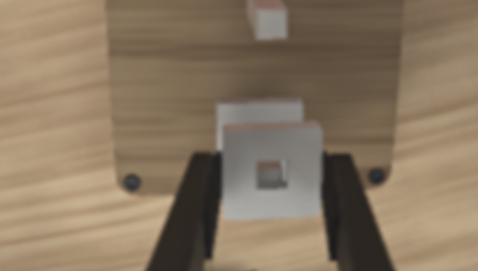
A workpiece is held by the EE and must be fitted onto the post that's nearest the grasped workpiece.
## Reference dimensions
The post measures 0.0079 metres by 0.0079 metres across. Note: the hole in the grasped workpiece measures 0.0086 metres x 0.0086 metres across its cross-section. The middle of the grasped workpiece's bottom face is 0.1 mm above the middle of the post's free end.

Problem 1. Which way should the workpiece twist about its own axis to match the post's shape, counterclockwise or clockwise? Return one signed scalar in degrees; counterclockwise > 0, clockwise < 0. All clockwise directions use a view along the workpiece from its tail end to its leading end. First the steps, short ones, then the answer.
Across its leading end, its midline runs from [221, 168] to [317, 164]
Matched to the post, that would run from [221, 168] to [317, 165]
So it's rolled about 1° counterclockwise
Answer: -1

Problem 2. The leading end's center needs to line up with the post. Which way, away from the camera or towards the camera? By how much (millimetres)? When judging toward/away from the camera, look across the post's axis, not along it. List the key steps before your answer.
Leading end at [270, 167], post at [269, 181]
Gap along the axis ≈ 0.1 mm
Pushed straight on, it lands at [270, 166]
Its miss has a component of 14.4 px towards the camera
Scale that way ≈ 3.21 px/mm
Offset = 14.4 / 3.21 = 4.5 mm
Answer: Away, 4.5 mm

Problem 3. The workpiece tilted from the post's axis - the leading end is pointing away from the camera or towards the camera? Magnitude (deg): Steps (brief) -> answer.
Leading end at [270, 167]
10 mm back along its center line: [274, 182]
If it were straight, that would be at [274, 182]
The difference has a component of 0.0 px towards the camera
At about 3.36 px/mm, that's 0.0 / 3.36 = 0.0 mm
Its tail end leans asin(0.0 / 10) = 0° that way
Answer: 0 degrees
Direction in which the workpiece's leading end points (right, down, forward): [-0.06, -0.29, 0.96]
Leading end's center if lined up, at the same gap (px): [269, 182]
